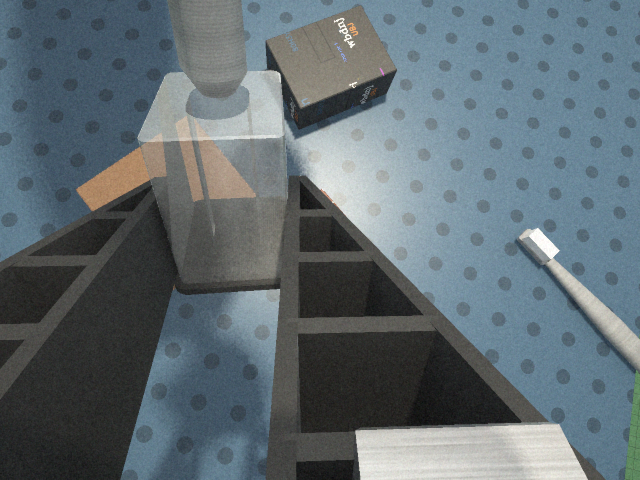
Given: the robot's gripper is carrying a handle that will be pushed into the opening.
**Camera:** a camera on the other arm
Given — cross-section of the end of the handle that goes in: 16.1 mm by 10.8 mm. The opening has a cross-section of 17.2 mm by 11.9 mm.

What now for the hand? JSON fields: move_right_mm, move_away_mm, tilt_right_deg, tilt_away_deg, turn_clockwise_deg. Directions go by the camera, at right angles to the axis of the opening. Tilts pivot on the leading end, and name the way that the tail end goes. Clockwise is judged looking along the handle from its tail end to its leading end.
{"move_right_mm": 0.2, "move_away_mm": -0.1, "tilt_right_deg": -1, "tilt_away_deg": -2, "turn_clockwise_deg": 23}
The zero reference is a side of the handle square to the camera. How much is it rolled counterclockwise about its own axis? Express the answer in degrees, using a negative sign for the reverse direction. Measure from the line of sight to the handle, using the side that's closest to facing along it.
15
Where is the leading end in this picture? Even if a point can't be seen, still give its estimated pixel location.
(215,88)
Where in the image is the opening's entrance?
(218,99)
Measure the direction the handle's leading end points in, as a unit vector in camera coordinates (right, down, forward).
[-0.02, 0.76, 0.65]
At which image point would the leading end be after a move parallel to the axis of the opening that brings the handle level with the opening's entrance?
(217,99)
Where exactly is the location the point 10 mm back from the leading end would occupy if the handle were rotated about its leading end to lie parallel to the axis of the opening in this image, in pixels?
(207,33)
